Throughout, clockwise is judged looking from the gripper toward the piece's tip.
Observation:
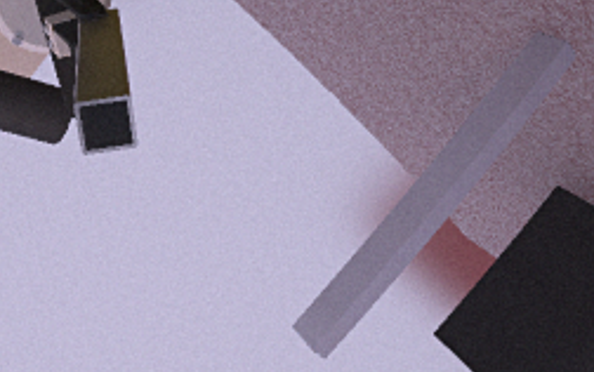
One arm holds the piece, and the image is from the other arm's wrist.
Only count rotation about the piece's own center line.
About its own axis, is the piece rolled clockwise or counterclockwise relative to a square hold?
Counterclockwise
